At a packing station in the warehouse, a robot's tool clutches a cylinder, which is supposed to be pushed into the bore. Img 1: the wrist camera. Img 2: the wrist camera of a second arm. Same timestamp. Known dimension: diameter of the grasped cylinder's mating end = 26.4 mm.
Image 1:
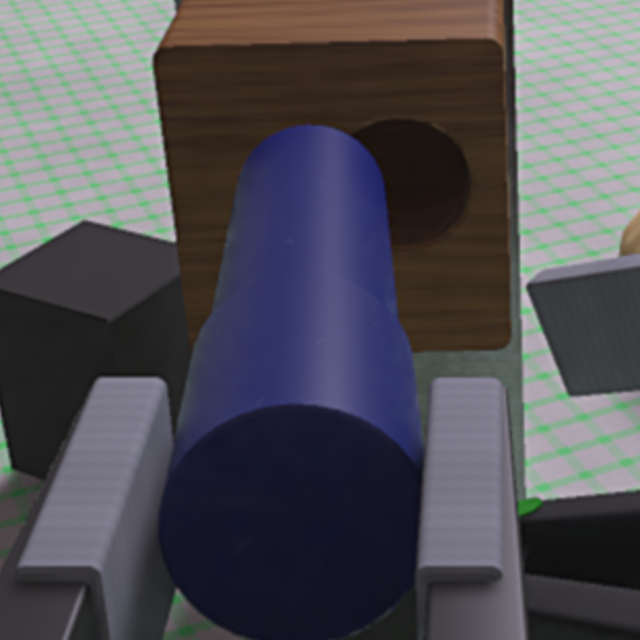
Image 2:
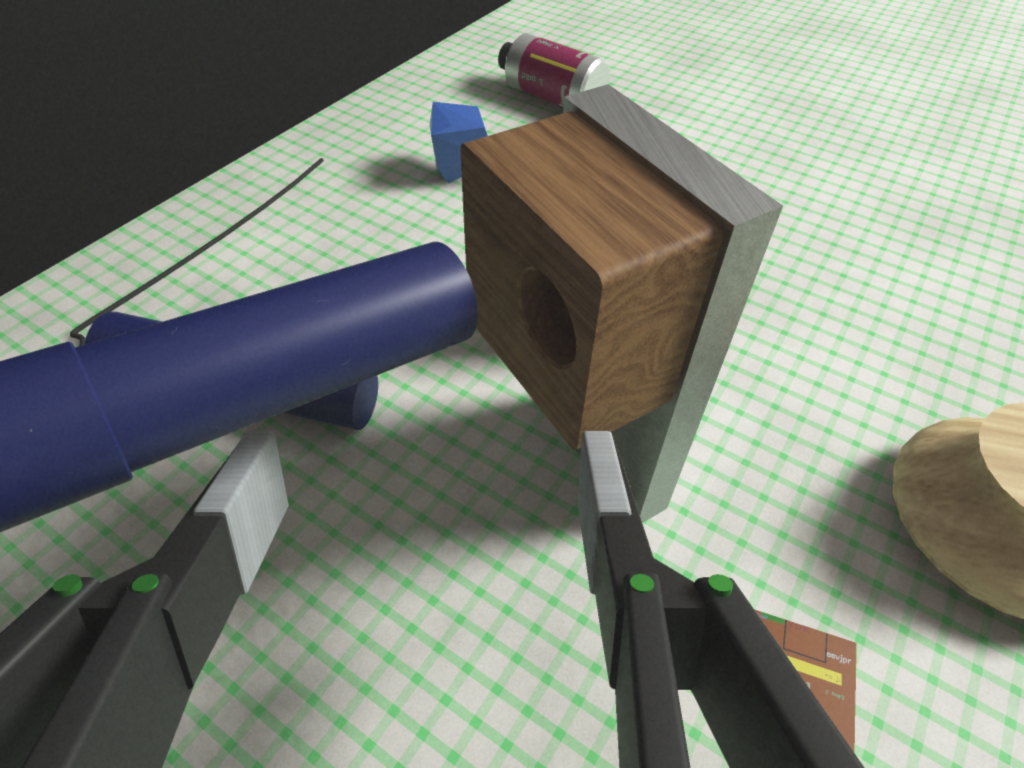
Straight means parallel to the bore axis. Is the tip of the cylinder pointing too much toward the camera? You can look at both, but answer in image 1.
No
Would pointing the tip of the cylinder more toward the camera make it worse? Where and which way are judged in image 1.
No
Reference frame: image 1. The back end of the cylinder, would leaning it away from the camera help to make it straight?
Yes
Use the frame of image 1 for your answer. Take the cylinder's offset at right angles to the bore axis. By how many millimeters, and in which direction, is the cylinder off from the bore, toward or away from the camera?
4.1 mm toward the camera
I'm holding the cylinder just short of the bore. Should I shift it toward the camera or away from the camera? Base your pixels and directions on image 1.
I should shift it away from the camera.
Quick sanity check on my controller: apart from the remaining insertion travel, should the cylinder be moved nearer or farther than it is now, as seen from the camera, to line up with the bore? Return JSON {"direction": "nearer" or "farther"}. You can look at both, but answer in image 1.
{"direction": "farther"}
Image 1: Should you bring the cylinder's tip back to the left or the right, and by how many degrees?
The right, 4°
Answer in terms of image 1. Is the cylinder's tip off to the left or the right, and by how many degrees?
The left, 4°
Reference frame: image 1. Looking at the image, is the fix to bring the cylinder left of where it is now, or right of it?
The fix is to bring it right.
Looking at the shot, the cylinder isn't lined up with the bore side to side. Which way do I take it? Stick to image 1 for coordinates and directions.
Right
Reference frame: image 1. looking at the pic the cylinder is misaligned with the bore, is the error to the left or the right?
to the left
